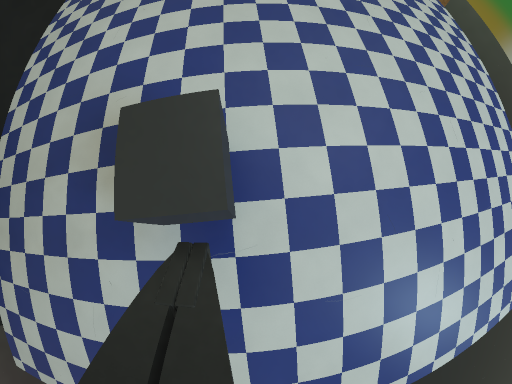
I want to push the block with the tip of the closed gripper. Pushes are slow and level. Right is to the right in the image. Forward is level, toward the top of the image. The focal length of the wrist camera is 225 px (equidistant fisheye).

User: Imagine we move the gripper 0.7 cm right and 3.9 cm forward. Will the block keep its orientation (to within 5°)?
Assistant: No.

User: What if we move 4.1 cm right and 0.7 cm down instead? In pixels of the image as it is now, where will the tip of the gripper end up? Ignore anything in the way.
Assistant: (275, 253)

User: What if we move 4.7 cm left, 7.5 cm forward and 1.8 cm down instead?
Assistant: (141, 133)

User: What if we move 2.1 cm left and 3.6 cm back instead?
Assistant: (160, 316)

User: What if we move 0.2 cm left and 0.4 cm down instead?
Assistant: (192, 253)
